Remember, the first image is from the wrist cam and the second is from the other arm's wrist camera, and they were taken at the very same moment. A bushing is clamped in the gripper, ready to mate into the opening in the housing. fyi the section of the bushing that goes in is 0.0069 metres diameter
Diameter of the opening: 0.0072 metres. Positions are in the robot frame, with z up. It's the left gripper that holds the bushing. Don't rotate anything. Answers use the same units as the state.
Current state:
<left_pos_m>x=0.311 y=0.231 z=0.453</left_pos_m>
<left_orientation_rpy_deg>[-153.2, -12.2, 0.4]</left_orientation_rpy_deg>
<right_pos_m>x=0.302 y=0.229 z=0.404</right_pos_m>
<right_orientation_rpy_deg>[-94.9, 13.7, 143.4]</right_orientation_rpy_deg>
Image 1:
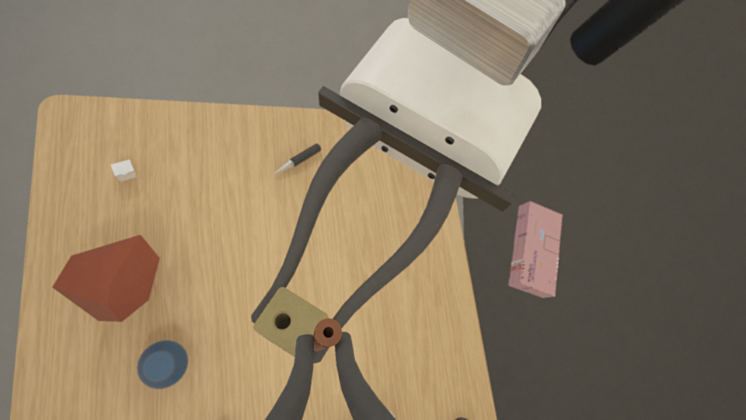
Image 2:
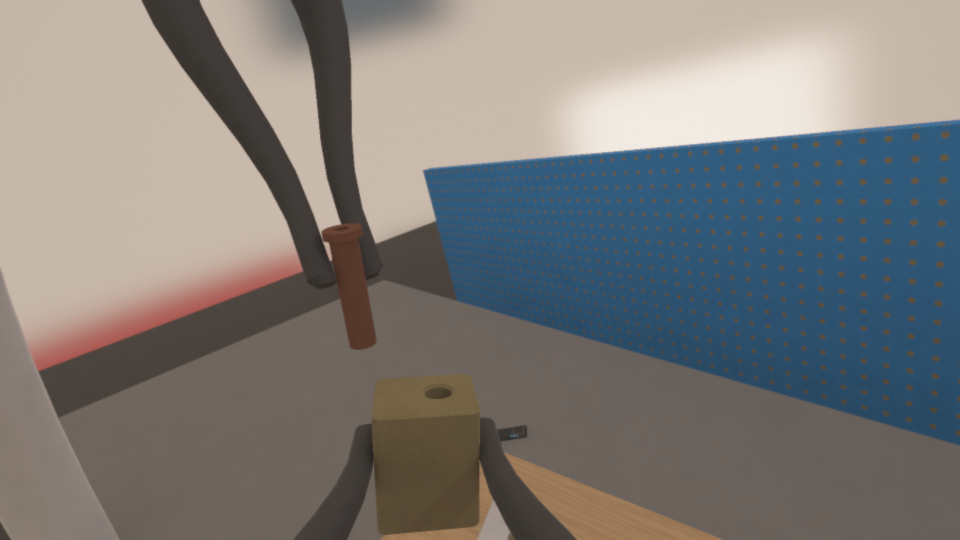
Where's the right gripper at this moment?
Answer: x=0.302 y=0.229 z=0.404

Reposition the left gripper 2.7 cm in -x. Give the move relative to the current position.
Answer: x=-0.027 y=0.000 z=0.000
